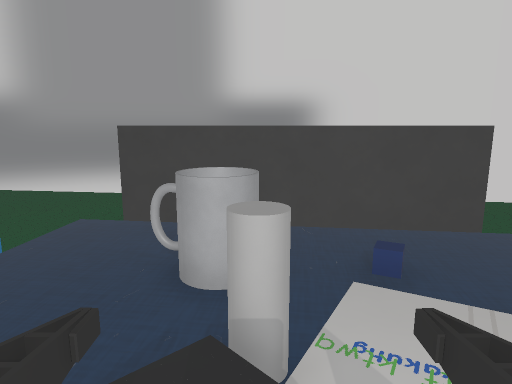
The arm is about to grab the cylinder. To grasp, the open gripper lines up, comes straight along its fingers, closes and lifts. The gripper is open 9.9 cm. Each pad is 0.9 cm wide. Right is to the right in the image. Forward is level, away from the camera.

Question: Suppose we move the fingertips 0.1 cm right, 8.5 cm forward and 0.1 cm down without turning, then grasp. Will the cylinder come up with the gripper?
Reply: No.

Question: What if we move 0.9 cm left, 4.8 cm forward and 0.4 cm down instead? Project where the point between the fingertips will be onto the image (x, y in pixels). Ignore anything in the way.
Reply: (237, 271)

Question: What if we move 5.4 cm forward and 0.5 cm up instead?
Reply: (256, 247)

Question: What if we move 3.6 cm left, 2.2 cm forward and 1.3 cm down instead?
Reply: (163, 321)

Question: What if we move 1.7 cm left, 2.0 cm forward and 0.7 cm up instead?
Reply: (209, 272)
